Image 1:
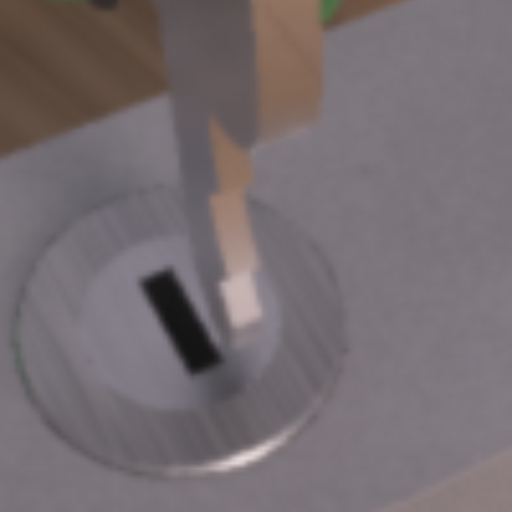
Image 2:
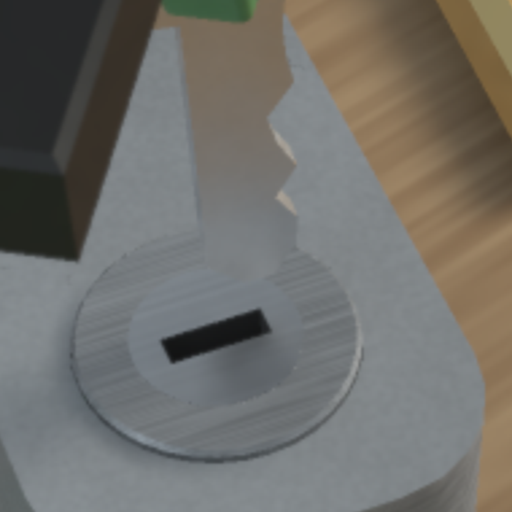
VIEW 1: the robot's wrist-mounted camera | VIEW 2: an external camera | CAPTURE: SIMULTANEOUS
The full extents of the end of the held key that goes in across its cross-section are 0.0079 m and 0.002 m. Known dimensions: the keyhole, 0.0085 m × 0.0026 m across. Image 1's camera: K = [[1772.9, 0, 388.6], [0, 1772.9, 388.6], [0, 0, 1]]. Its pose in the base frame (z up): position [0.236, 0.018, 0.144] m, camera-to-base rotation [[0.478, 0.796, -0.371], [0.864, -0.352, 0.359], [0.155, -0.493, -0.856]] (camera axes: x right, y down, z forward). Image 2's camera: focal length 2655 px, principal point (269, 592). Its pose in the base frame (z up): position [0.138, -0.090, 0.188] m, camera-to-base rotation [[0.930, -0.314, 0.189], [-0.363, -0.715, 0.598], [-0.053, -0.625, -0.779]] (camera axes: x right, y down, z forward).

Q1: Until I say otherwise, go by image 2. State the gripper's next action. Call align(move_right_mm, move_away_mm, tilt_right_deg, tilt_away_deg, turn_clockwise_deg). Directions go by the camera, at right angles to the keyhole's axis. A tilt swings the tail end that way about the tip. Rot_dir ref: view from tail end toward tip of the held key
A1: align(-3.3, -3.3, 2, 2, -4)
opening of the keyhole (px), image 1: (180, 321)
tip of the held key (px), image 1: (232, 328)
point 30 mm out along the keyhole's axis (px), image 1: (159, 52)
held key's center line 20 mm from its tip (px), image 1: (212, 148)
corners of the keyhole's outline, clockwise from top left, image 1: (137, 281), (171, 267), (225, 362), (190, 377)
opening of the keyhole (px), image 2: (215, 336)
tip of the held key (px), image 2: (255, 268)
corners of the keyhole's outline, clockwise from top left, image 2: (159, 340), (260, 308), (272, 332), (171, 364)
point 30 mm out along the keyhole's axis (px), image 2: (202, 63)
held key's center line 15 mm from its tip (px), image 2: (243, 142)
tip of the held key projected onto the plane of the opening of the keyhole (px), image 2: (256, 302)
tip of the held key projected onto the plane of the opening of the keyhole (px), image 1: (233, 357)
